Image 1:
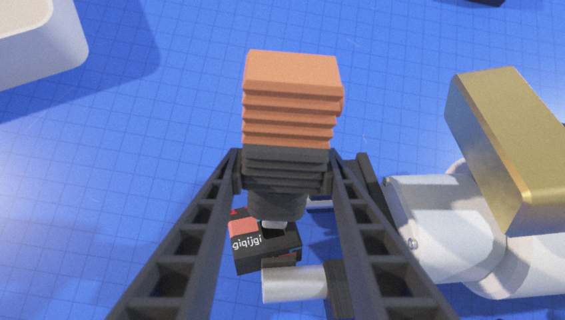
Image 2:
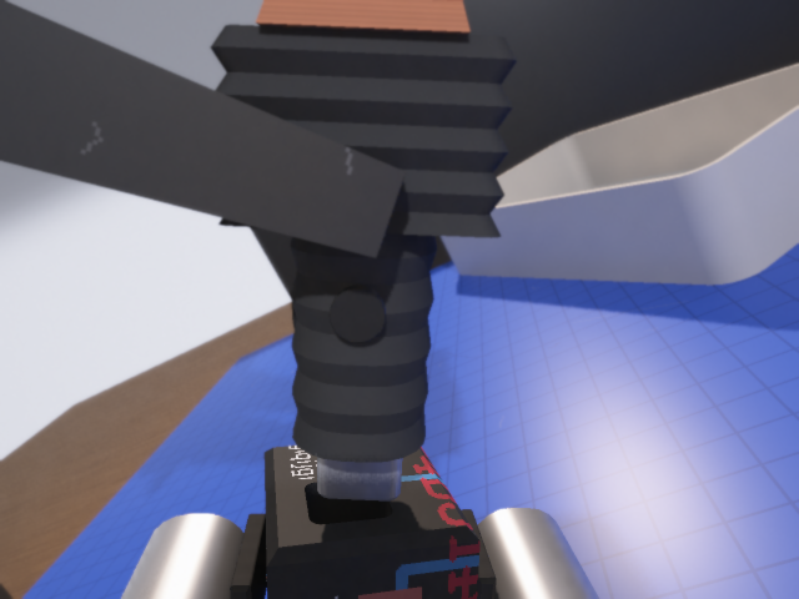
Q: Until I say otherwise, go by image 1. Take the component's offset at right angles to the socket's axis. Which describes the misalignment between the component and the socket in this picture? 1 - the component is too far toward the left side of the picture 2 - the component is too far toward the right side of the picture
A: 2

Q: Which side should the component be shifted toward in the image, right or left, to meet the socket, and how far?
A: Left, 0.6 mm

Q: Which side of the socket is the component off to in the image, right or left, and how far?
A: Right, 0.6 mm

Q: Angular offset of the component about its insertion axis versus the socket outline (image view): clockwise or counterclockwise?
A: clockwise

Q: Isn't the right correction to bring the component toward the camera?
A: Yes

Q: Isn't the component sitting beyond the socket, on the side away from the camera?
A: Yes

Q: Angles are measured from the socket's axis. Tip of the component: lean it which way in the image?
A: Right
